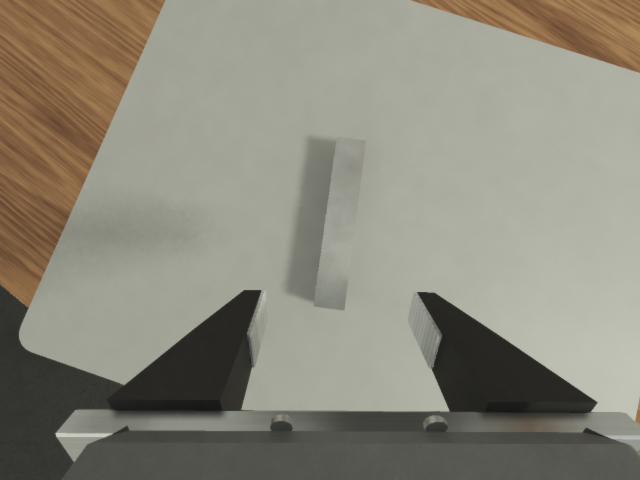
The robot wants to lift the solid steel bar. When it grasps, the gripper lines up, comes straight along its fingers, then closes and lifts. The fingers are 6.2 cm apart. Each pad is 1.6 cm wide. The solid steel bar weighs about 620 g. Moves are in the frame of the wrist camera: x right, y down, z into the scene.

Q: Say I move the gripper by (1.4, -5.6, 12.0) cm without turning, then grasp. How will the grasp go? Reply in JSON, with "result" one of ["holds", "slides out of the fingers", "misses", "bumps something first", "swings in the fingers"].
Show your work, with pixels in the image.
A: Open fingertips: (310, 208) and (378, 209)
Their height above the table: 0.6 cm
Way in: clear.
The fingers overlap it by 2.2 cm from their tips.
Width at the pads: 2.8 cm
Once gripped, the pads press on it about 5° from head-on.
Weight: about 620 g
Center of mass: (339, 222)
The pads can hold that.
Answer: {"result": "holds"}

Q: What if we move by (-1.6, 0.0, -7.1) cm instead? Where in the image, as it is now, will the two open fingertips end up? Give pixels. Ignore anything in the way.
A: (64, 423) and (470, 425)

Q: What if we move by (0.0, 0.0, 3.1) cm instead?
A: (278, 290) and (390, 291)

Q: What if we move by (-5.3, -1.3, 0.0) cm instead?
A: (144, 273) and (288, 275)

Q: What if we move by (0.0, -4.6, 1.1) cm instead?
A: (271, 201) and (401, 204)

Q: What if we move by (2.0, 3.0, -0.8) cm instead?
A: (311, 385) and (465, 386)

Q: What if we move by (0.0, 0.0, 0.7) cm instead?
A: (269, 300) and (404, 302)

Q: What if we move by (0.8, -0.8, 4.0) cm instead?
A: (293, 274) and (398, 275)

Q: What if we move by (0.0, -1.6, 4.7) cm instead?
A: (282, 259) and (383, 261)
